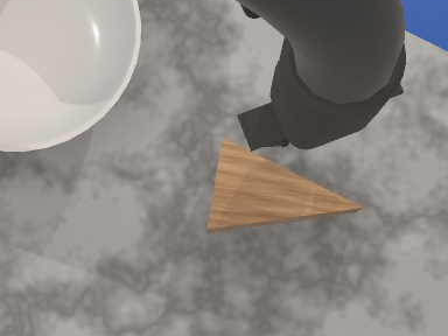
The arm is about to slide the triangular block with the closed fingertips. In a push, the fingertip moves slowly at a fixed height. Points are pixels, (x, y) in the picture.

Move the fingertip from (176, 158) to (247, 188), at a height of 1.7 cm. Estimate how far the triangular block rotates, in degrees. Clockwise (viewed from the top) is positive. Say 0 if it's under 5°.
0
